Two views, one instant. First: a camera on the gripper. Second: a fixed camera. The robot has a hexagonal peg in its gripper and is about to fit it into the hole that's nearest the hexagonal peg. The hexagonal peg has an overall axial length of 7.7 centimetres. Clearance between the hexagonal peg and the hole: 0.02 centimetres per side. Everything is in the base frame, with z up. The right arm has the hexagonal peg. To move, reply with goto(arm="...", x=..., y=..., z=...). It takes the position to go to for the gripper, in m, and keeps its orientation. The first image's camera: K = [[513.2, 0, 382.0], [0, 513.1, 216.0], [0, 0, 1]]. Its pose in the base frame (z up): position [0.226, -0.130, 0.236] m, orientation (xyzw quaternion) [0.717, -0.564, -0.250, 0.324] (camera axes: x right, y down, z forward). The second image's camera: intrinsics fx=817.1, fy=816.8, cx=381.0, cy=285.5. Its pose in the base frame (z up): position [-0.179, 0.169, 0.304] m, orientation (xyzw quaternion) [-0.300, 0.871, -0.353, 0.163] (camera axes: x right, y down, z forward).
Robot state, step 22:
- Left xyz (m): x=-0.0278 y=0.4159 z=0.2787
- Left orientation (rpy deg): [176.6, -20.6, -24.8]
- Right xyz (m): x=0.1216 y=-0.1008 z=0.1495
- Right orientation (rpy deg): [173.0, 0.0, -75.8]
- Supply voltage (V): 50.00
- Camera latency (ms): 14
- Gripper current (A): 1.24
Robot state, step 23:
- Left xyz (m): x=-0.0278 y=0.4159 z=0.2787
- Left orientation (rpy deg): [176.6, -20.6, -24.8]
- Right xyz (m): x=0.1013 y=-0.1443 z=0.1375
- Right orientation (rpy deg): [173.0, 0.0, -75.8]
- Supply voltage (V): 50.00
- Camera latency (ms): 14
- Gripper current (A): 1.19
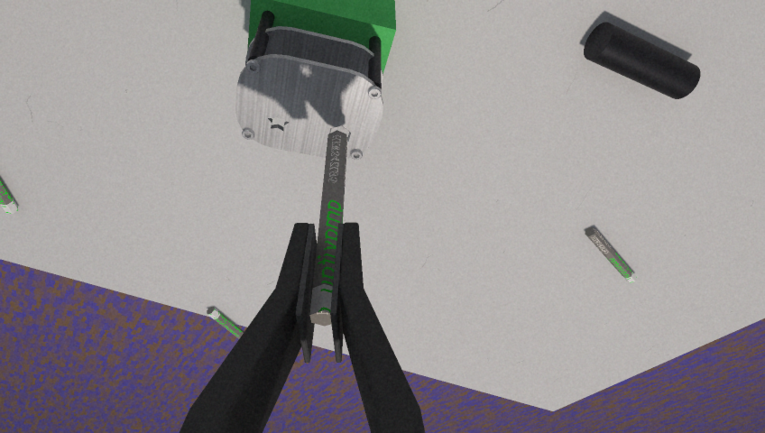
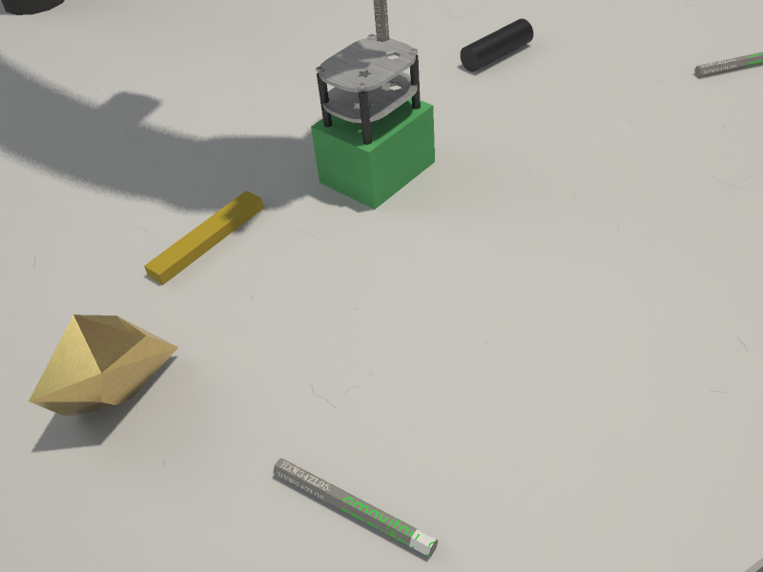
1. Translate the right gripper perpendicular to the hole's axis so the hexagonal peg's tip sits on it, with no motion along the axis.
goto(arm="right", x=0.0958, y=-0.1455, z=0.1375)
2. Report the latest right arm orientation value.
[173.0, 0.0, -75.8]
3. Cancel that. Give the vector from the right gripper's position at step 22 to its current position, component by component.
x=-0.0203 y=-0.0435 z=-0.0120
